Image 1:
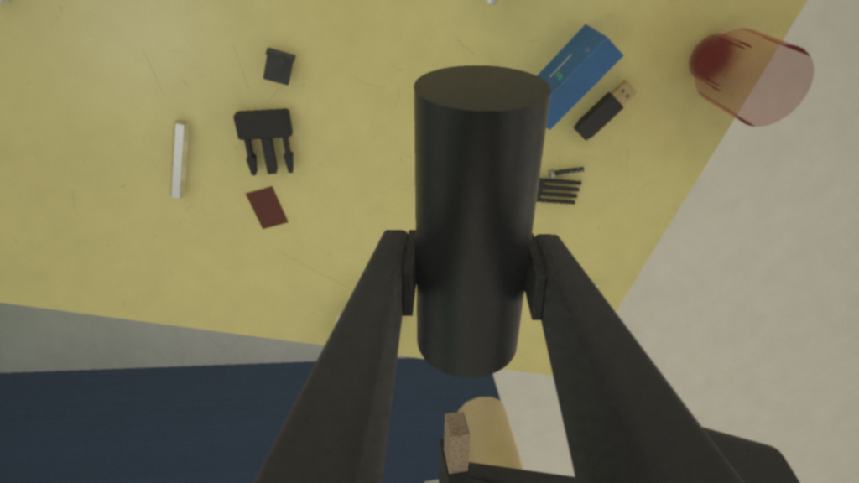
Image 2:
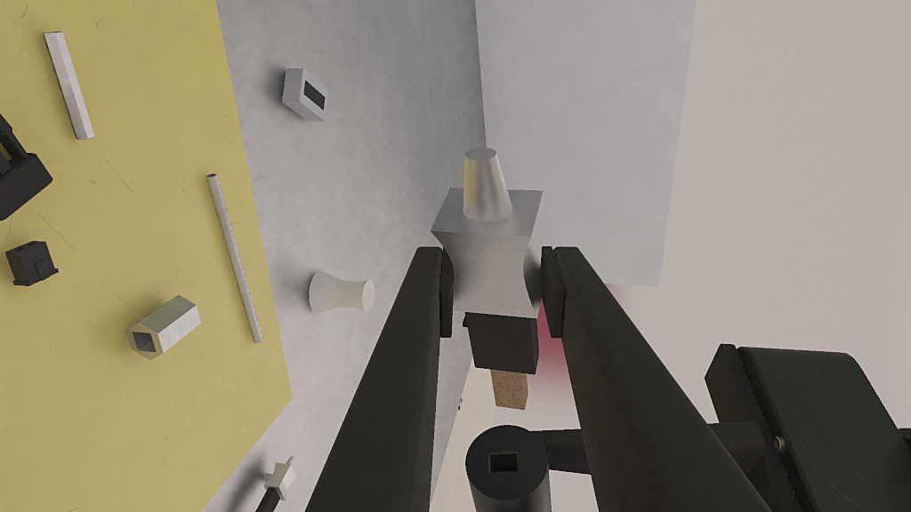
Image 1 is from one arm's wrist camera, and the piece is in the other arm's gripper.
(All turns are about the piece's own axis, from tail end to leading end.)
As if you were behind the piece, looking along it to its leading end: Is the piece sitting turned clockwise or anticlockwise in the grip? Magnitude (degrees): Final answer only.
14° clockwise
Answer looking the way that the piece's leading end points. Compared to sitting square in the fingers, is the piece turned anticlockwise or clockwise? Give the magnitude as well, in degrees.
14° clockwise
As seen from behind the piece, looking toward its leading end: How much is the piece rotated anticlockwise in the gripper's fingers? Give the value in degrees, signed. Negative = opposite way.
-14
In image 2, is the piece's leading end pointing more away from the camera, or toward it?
Away
